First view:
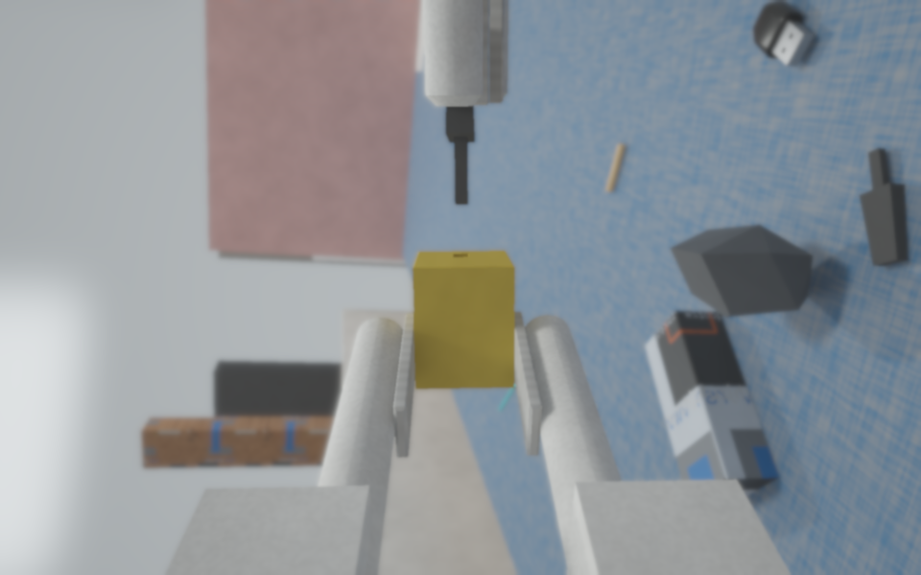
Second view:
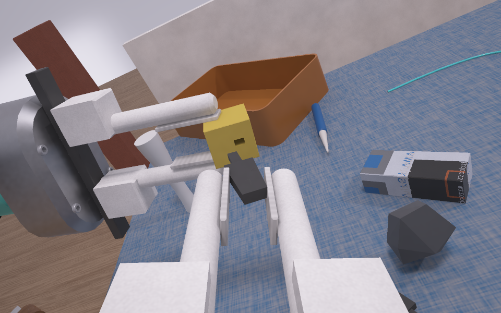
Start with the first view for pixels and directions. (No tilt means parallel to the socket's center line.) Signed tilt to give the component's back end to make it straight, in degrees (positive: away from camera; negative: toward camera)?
-8°

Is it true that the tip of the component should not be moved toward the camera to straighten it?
Yes

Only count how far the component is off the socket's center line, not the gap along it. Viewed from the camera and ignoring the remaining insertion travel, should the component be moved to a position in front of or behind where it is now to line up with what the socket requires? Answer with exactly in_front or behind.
behind
